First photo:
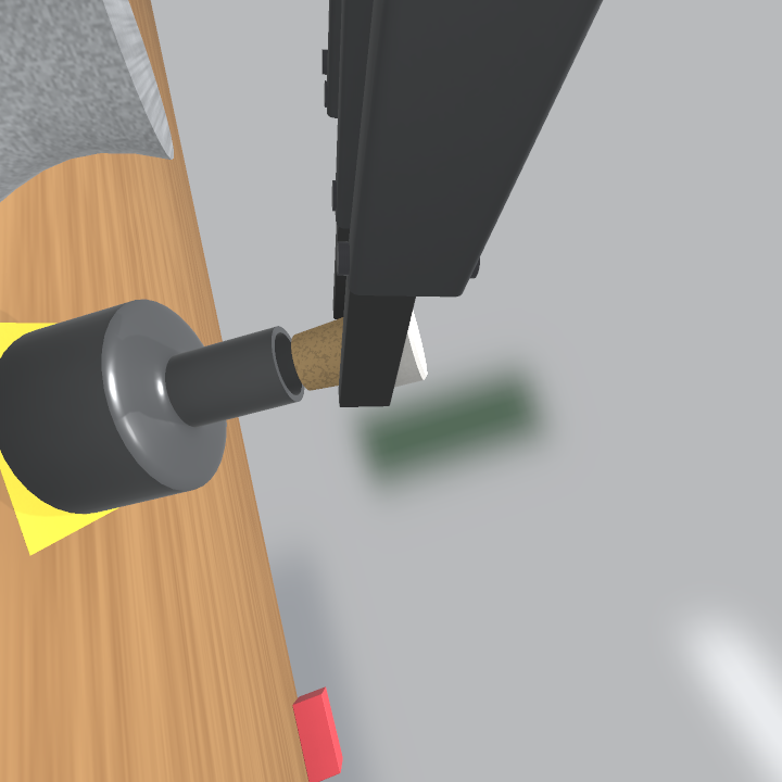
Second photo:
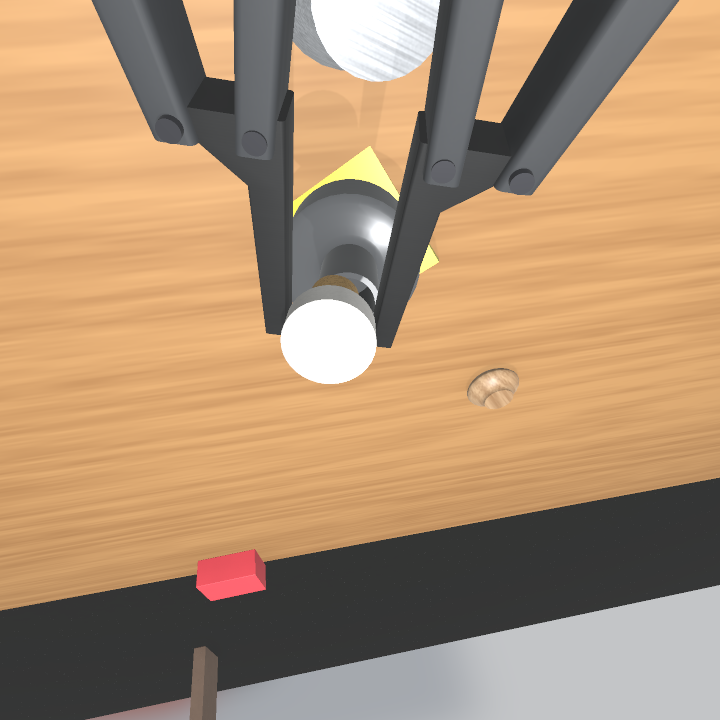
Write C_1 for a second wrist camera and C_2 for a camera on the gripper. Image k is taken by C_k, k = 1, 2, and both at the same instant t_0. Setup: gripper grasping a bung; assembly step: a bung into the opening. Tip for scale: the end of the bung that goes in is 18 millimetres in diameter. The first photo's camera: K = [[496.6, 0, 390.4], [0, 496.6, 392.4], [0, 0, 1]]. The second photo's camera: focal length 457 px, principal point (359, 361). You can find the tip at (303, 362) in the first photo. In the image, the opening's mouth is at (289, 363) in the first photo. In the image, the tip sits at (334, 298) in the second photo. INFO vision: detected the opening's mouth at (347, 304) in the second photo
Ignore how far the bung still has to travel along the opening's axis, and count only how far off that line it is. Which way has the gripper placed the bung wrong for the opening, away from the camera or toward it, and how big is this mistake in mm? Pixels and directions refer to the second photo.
Toward the camera, 4 mm.

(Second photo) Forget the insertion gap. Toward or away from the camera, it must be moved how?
Away from the camera

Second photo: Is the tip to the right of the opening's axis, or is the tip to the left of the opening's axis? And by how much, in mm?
4 mm left

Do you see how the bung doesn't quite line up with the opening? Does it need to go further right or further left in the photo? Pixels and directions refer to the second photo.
It needs to go further right.

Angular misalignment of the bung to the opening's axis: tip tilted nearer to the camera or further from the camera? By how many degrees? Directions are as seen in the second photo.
0 degrees
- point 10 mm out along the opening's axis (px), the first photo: (321, 355)
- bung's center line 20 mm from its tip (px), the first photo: (373, 344)
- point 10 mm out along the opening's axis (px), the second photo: (346, 316)
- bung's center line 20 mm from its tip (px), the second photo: (330, 326)
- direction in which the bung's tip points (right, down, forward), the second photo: [0.00, -0.51, 0.86]
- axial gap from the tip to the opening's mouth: 6 mm
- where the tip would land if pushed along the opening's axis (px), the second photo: (335, 291)
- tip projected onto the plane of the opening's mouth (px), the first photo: (282, 368)
